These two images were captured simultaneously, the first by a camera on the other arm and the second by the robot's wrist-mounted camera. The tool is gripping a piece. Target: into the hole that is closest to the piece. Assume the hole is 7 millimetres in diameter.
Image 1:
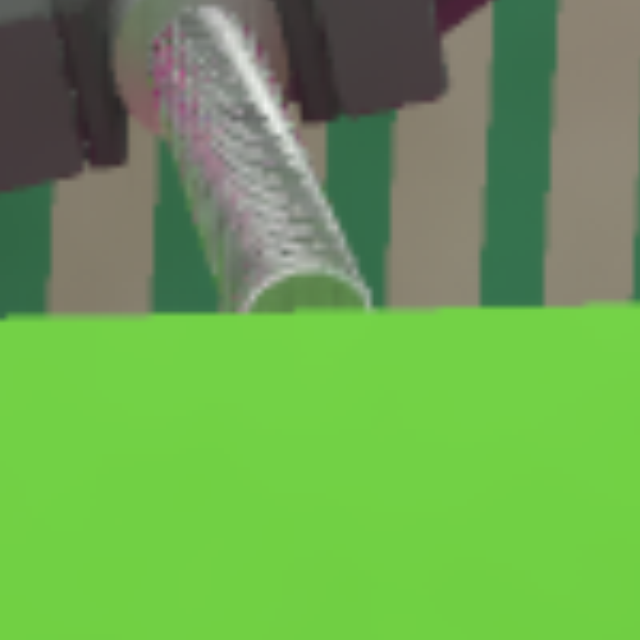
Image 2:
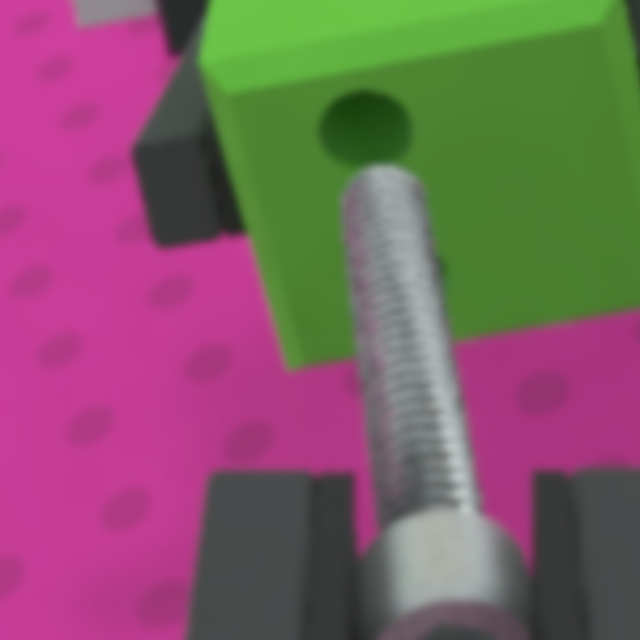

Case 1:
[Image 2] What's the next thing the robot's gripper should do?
Swing the piece's back end 6° left, pivoting on its tip. Shift the piece 1.4 mm left and 1.0 mm away from the camera. Then push it straight in.
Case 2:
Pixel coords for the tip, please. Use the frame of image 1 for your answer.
[307, 334]
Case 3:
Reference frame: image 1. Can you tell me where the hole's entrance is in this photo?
[365, 468]
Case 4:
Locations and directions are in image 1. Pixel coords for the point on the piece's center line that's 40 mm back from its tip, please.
[192, 31]
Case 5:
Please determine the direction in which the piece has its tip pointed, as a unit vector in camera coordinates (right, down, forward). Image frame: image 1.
[0.11, 0.15, -0.98]
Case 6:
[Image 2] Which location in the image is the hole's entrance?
[366, 131]
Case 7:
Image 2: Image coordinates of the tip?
[382, 201]
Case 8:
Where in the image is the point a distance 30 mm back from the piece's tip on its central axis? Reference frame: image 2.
[429, 510]
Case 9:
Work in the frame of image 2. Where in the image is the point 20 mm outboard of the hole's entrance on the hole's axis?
[358, 298]
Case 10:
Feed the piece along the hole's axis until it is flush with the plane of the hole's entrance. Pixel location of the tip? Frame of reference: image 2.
[385, 121]
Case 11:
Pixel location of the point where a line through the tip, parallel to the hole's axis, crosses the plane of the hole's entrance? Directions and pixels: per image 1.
[322, 454]
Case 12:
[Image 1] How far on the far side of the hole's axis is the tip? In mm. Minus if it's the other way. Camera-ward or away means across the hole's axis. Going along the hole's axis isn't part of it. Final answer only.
-0.8
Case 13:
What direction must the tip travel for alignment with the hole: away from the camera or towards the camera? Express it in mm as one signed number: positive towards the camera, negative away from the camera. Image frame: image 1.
-0.8
